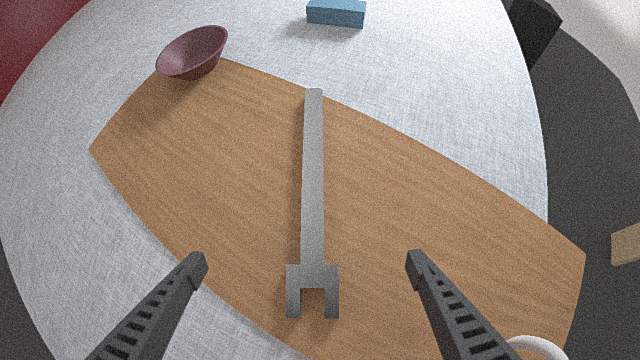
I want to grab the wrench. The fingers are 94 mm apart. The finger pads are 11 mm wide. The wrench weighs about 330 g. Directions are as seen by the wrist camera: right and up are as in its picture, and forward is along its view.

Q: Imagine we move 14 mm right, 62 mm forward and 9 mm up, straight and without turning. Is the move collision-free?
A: Yes.

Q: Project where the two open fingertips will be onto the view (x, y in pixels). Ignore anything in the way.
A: (261, 222) and (395, 218)

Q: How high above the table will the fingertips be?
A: 28 mm

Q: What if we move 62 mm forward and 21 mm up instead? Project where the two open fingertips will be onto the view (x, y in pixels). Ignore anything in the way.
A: (242, 205) and (377, 202)

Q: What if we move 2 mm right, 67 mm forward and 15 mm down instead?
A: (249, 252) and (377, 250)
